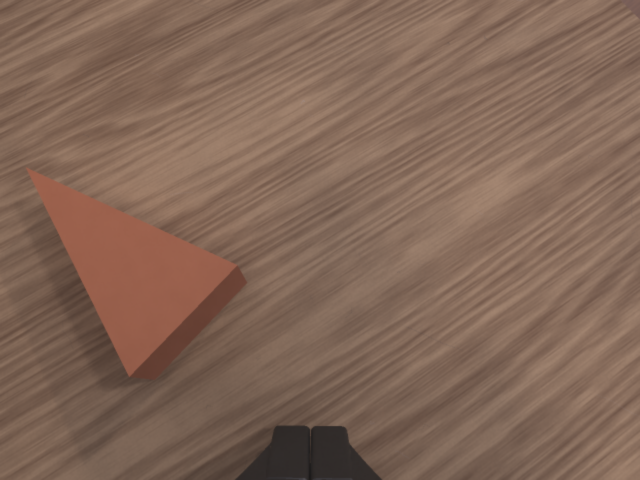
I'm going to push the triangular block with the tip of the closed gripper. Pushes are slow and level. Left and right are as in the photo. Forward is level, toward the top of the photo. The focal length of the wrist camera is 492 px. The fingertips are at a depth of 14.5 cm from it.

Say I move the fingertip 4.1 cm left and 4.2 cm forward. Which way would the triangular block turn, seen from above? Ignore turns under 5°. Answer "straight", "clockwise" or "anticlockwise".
straight

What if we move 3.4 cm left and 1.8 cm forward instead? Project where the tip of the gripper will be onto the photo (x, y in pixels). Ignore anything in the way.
[198, 391]

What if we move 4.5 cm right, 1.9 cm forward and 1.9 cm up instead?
[476, 384]
